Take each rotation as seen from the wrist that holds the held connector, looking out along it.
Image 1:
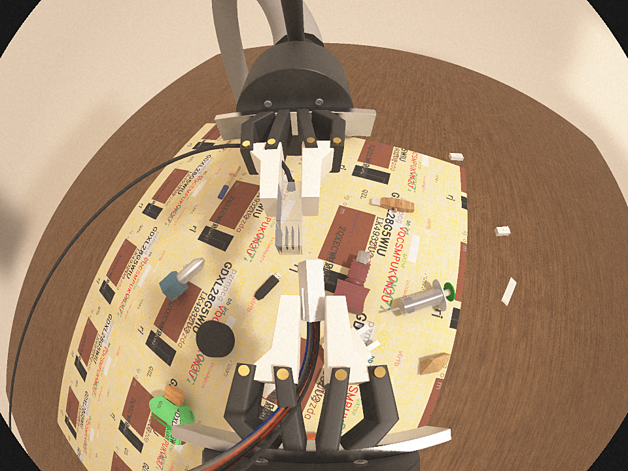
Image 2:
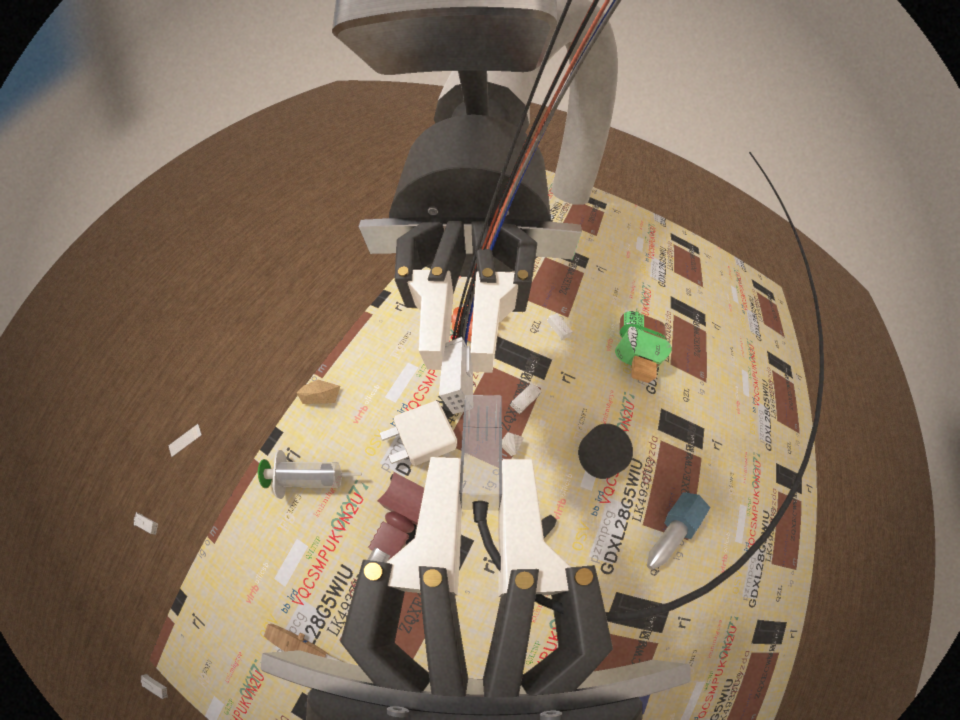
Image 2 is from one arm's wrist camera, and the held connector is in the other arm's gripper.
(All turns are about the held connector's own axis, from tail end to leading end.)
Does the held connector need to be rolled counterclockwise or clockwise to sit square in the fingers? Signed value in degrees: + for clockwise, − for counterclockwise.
-23
